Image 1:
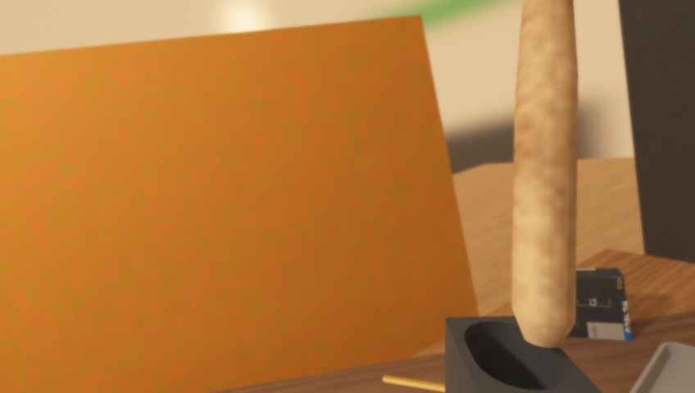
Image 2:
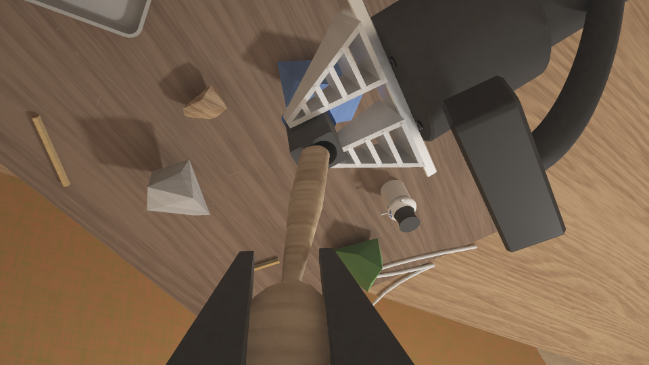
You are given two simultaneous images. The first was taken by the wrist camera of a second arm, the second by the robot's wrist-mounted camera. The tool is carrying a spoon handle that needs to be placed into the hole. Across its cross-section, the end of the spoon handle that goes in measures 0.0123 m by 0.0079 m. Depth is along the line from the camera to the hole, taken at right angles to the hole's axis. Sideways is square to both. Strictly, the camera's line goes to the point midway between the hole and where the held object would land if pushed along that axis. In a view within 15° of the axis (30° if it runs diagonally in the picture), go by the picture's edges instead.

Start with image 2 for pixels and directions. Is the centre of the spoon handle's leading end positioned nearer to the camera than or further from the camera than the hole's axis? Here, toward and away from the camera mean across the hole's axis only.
Nearer
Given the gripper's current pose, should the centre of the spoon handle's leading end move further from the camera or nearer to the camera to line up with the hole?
Further
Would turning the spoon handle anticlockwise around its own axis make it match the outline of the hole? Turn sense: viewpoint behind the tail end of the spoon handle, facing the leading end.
Yes
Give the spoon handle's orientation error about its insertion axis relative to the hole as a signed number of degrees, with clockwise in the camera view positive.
20°
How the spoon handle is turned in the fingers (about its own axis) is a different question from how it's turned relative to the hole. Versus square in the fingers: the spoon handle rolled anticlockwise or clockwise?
Anticlockwise
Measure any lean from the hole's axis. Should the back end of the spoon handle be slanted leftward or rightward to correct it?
It should be slanted rightward.
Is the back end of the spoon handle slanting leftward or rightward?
It slants leftward.
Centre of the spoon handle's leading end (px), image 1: (540, 338)
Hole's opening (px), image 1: (510, 350)
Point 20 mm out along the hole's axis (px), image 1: (515, 227)
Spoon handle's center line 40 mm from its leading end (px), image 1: (544, 82)
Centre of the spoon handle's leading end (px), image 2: (315, 150)
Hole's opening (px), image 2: (318, 156)
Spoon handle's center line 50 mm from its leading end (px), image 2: (302, 222)
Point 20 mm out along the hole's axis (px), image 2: (324, 179)
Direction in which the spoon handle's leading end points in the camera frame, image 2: [0.08, -0.54, 0.84]
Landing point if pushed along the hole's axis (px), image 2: (315, 147)
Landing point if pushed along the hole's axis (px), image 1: (539, 352)
